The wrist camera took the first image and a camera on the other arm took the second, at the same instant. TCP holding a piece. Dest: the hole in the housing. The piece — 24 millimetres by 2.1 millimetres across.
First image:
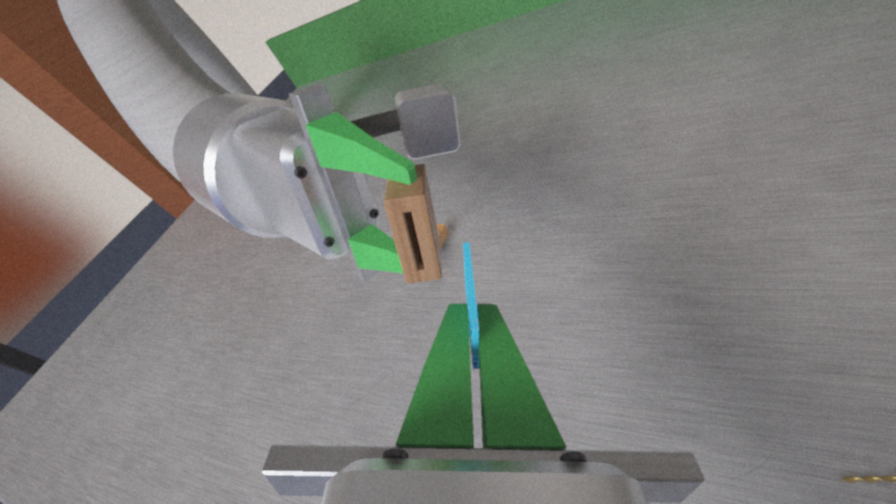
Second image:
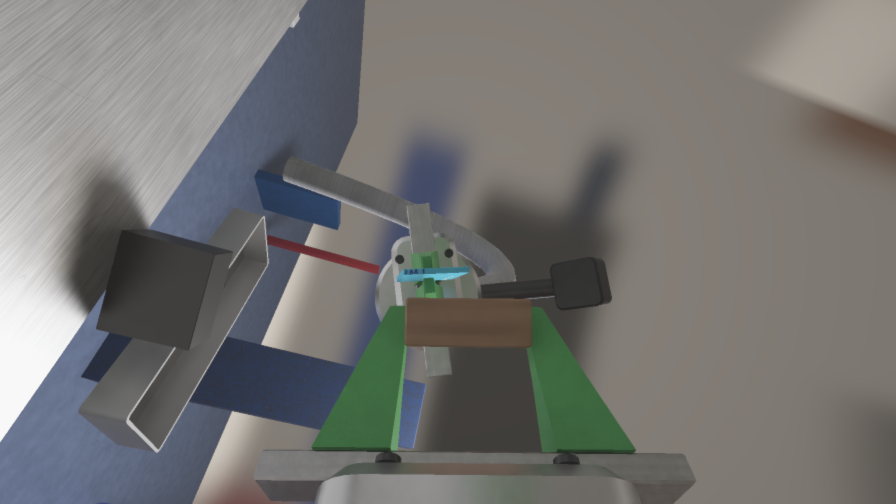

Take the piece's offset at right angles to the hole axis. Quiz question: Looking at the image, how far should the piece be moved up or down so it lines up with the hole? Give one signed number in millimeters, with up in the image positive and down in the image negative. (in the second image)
-16.5 mm
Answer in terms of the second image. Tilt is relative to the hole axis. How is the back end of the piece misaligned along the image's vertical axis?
Tilted down
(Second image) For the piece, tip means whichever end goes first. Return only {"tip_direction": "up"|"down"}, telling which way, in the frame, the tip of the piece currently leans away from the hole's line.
{"tip_direction": "up"}
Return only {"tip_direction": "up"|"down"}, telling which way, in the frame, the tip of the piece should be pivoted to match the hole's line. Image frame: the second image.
{"tip_direction": "down"}
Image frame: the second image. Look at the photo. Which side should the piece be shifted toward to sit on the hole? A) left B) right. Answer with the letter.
B
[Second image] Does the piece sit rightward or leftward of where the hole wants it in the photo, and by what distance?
Leftward, 9.3 mm
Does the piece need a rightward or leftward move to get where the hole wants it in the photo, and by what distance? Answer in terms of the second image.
Rightward, 9.3 mm
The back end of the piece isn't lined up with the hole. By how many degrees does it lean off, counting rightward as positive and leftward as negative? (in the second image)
-12°
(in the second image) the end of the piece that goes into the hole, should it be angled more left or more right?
left
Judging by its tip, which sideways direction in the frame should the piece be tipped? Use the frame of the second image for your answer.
Left
